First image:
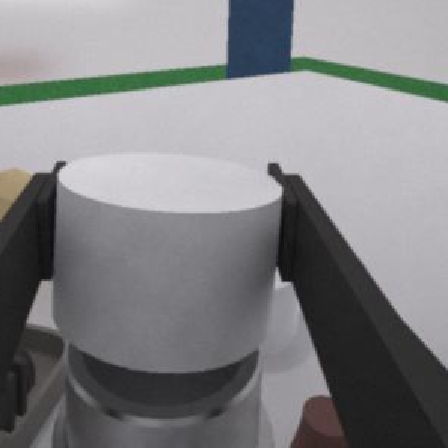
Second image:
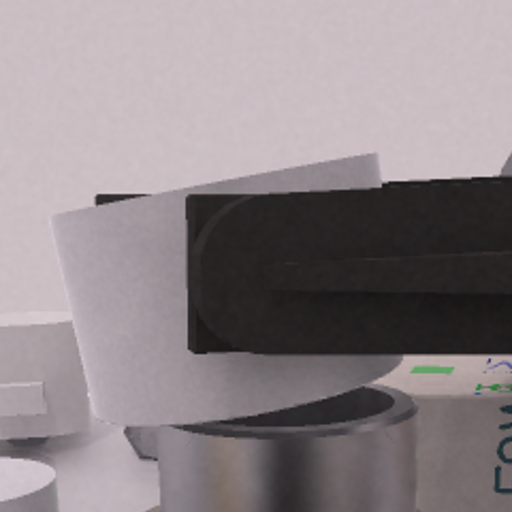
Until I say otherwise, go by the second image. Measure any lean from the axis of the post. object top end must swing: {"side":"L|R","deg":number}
{"side":"R","deg":8}
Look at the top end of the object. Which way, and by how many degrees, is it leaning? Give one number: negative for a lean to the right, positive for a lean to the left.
+8°
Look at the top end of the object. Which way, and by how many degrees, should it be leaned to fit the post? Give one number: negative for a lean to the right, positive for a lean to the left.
-8°
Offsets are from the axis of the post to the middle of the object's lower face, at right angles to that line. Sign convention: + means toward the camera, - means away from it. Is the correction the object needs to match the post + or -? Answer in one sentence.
The correction is -.
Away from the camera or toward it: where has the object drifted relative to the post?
Toward it
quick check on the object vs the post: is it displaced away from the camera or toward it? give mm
toward the camera, 3 mm
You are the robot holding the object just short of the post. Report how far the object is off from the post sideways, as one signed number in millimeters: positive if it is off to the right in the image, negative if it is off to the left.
-6 mm
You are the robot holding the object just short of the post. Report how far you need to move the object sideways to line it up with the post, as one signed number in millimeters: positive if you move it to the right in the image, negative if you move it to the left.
+6 mm
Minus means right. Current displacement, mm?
6 mm
